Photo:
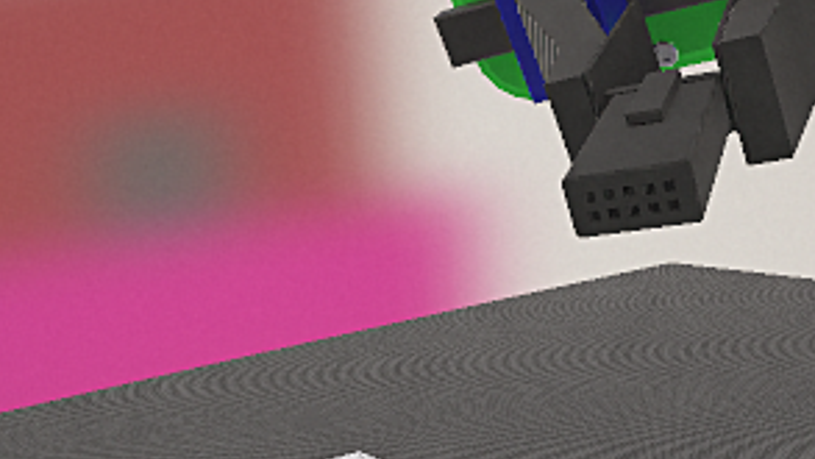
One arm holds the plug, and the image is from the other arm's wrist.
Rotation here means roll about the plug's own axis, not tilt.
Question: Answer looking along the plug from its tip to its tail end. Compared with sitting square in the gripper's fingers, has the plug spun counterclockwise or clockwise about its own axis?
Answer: Clockwise

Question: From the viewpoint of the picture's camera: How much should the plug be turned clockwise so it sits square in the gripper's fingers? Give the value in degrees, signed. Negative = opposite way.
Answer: -3

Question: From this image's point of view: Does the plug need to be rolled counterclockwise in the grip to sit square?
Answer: Yes
